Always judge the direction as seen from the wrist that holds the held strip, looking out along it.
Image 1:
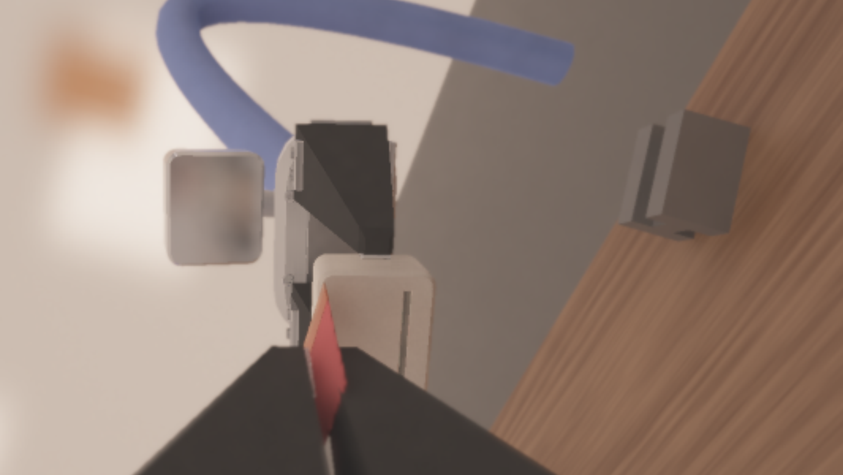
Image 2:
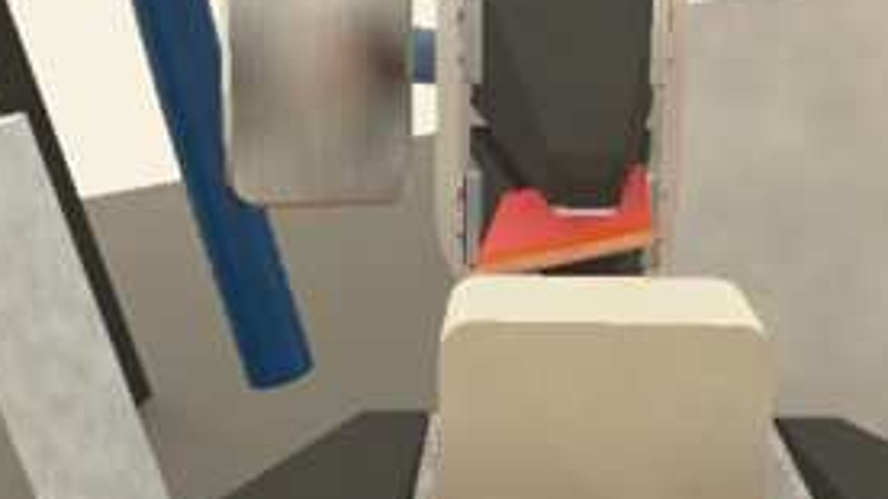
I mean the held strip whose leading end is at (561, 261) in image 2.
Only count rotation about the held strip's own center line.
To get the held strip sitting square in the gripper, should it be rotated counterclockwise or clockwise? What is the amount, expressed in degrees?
counterclockwise, 14°
